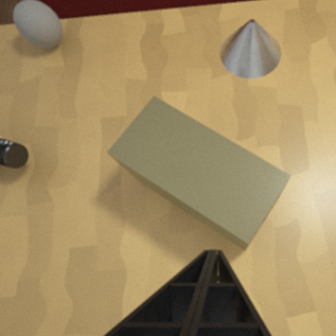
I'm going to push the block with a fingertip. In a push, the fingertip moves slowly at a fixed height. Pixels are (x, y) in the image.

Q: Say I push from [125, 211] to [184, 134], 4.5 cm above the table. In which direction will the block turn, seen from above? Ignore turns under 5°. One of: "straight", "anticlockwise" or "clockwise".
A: clockwise
